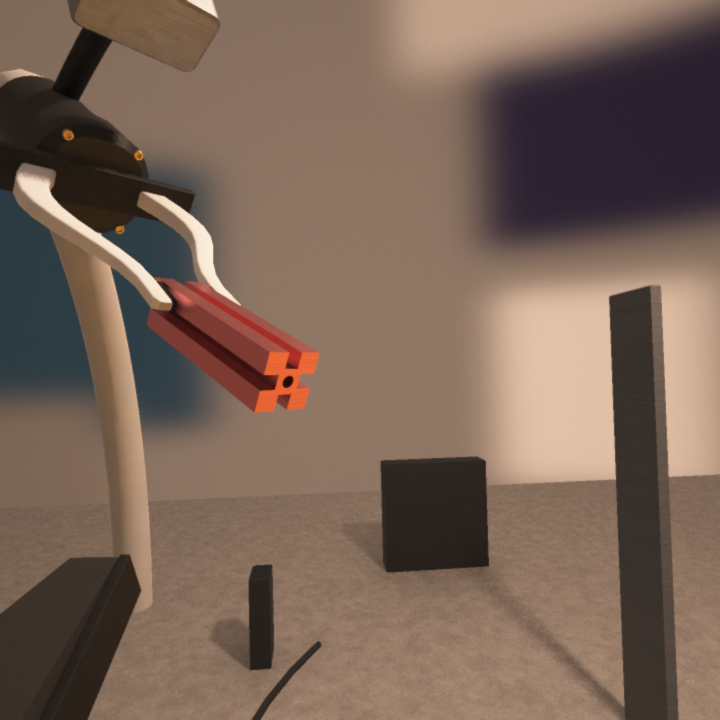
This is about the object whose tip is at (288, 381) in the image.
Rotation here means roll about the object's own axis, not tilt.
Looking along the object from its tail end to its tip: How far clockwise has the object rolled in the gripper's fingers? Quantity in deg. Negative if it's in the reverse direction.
0
